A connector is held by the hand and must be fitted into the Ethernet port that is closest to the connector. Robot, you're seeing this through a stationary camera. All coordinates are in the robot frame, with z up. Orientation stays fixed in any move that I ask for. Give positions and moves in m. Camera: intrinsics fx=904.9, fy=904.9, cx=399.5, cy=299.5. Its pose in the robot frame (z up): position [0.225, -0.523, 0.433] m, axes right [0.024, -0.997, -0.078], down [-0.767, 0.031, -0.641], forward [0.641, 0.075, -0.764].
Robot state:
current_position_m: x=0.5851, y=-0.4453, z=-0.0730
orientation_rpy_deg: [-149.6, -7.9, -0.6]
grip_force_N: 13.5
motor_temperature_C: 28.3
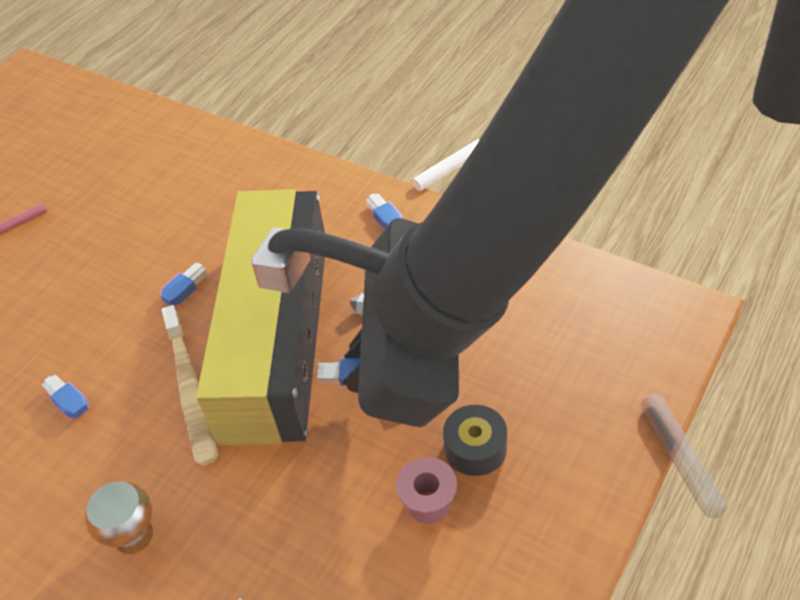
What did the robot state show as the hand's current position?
x=0.5851, y=-0.4453, z=-0.0730

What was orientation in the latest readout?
[-149.6, -7.9, -0.6]

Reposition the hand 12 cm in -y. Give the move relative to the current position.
x=0.0000, y=-0.1200, z=0.0000
